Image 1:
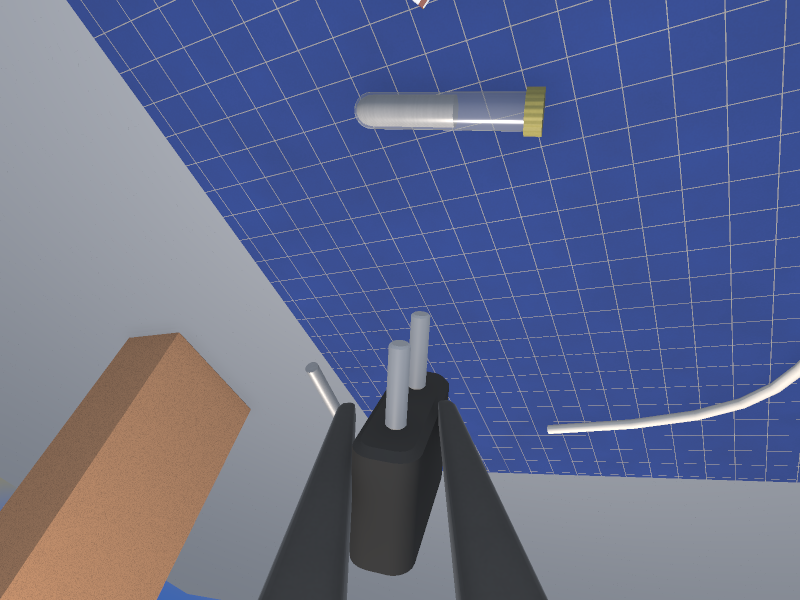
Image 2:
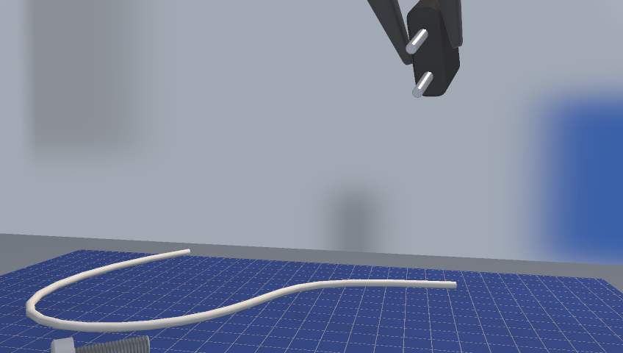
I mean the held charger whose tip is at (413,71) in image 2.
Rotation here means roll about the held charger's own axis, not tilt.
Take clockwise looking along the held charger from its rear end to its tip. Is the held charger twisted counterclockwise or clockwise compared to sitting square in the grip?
Counterclockwise
